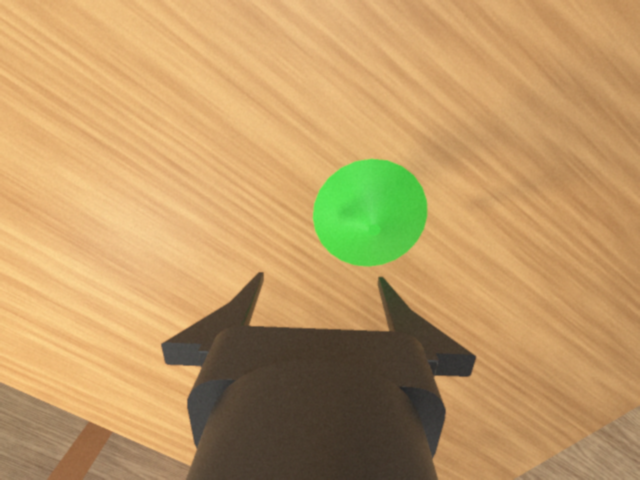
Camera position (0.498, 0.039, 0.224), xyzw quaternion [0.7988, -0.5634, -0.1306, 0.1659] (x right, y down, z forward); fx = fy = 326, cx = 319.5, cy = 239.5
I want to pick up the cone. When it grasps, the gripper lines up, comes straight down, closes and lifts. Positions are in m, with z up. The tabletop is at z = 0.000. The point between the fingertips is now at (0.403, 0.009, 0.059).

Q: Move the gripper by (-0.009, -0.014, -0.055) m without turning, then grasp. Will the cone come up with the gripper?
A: No

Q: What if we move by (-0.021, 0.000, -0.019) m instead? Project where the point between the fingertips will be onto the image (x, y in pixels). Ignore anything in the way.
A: (310, 289)

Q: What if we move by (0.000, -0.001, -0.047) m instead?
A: (323, 244)
